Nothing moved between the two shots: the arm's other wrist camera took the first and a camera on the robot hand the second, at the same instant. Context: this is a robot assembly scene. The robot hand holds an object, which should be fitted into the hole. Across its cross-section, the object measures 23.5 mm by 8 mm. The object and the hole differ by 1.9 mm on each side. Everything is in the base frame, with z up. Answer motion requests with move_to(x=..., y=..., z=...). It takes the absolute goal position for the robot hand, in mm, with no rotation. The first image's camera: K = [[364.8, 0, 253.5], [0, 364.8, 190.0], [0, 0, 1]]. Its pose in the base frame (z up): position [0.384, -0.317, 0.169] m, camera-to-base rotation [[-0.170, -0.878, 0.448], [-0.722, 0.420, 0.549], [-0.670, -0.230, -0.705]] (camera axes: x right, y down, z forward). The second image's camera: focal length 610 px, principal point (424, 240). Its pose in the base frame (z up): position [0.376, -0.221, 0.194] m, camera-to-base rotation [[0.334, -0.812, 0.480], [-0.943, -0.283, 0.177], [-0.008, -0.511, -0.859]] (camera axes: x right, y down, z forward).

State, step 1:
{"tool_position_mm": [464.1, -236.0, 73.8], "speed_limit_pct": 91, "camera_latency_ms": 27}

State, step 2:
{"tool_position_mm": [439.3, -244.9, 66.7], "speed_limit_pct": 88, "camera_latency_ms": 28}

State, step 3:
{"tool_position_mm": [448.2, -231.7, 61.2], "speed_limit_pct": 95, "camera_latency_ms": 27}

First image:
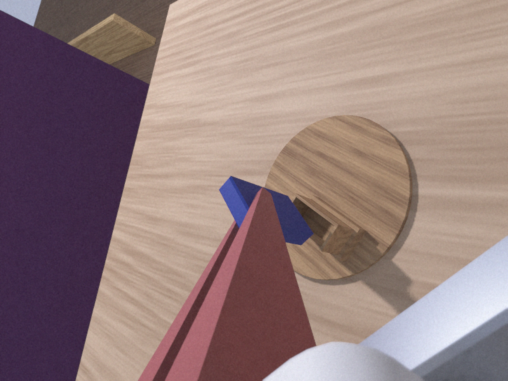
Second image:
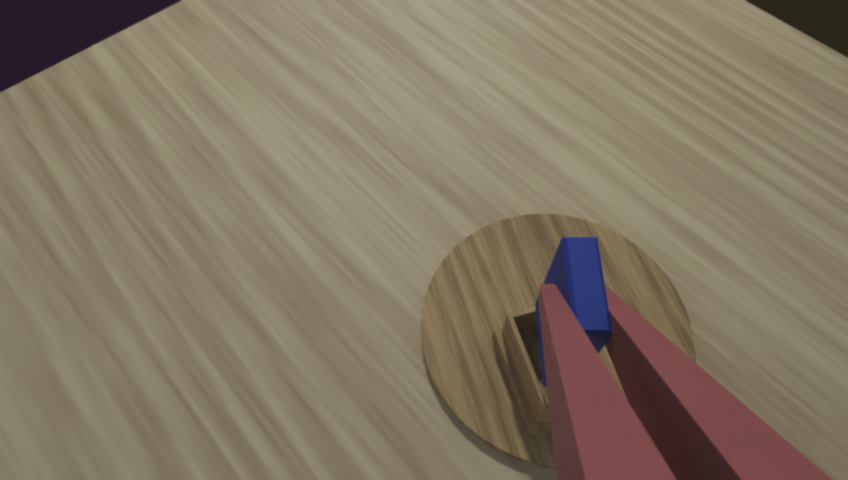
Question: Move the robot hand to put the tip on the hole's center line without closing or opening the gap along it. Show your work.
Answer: Now at [448.2, -231.7, 61.2]
Move by [1.6, -0.1, 0.0]
x: 448.2 + 1.6 = 449.8
y: -231.7 - 0.1 = -231.8
z: 61.2 + 0.0 = 61.2
=> move_to(x=449.8, y=-231.8, z=61.2)
